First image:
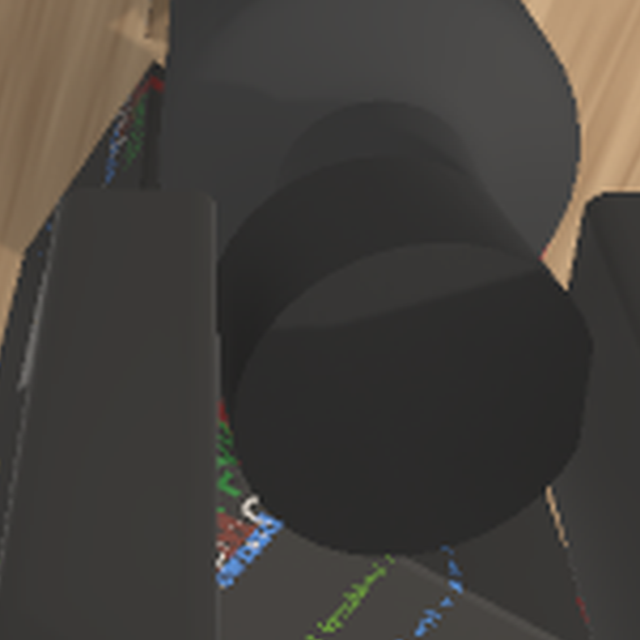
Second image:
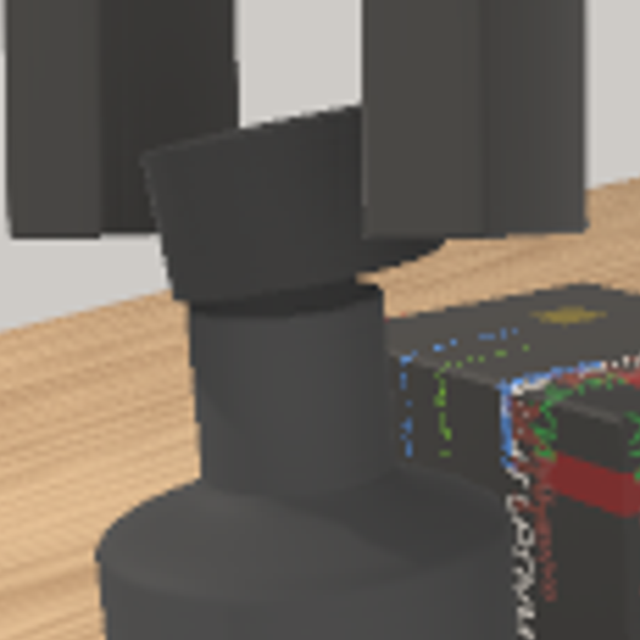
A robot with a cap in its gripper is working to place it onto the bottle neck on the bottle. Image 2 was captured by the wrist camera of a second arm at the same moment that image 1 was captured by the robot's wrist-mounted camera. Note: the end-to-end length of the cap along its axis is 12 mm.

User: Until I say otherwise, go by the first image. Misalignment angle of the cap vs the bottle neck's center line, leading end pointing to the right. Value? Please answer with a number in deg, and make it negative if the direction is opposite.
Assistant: -8
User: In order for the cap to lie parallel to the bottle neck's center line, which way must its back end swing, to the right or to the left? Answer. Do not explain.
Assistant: Left
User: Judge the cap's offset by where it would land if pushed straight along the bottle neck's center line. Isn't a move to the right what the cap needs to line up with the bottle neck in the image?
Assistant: Yes
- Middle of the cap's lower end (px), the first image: (367, 304)
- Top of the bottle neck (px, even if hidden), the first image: (400, 289)
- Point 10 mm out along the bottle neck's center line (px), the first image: (420, 369)
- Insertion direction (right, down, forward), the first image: [0.01, -0.43, 0.91]
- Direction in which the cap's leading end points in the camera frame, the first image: [-0.13, -0.42, 0.90]
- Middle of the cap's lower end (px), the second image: (309, 271)
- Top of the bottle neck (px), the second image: (283, 295)
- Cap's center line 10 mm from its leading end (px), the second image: (284, 153)
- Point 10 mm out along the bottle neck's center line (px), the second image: (273, 177)
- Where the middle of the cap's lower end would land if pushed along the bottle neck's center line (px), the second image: (311, 296)
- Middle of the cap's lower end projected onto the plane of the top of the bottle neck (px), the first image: (364, 289)
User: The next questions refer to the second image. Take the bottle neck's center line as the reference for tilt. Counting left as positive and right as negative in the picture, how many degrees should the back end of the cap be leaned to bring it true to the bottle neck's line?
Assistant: -7°
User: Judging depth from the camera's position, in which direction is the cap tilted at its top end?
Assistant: Away from the camera's position
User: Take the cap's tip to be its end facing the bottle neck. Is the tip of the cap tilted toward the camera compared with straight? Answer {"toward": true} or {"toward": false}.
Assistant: {"toward": true}
